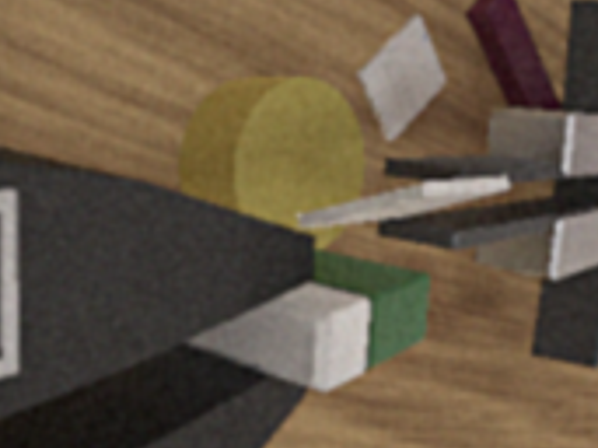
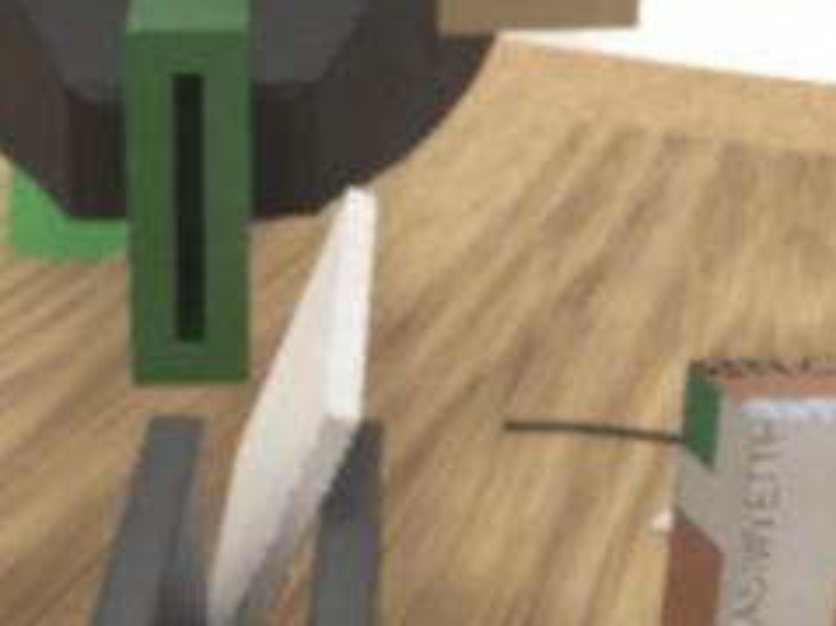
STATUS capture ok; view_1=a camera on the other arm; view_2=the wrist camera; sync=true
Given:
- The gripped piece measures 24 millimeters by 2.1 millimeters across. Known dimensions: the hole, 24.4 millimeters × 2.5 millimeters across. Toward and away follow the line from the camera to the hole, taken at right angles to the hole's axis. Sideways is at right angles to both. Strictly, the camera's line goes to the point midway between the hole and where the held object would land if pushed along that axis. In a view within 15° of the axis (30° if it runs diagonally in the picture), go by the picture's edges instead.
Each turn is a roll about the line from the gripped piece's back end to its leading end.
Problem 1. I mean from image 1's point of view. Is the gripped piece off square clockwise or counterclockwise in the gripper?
counterclockwise

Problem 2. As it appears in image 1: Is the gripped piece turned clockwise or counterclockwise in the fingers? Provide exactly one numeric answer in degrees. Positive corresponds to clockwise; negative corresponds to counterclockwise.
-21

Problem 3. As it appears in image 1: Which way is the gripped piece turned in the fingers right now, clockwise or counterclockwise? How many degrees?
21 degrees counterclockwise
